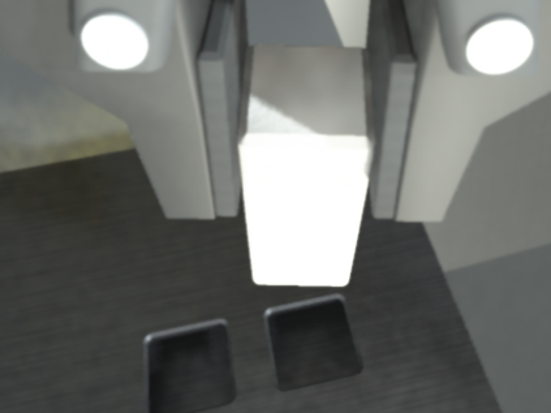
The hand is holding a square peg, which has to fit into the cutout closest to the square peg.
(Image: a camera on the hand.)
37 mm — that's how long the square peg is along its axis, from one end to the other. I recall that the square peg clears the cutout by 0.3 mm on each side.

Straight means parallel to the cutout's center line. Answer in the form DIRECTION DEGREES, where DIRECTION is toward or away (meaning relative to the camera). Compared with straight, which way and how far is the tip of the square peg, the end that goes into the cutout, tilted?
away 11
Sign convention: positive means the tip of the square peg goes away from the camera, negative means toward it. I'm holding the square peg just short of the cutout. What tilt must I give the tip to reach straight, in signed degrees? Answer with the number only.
-11
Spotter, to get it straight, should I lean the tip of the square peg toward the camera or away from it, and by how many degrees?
Toward the camera, 11°
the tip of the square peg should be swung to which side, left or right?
right
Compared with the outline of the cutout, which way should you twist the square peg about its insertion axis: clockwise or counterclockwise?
Twist it counterclockwise.
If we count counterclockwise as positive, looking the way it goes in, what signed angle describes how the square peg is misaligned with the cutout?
-12°
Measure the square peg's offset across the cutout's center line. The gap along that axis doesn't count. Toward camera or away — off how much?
2.7 mm away from the camera.
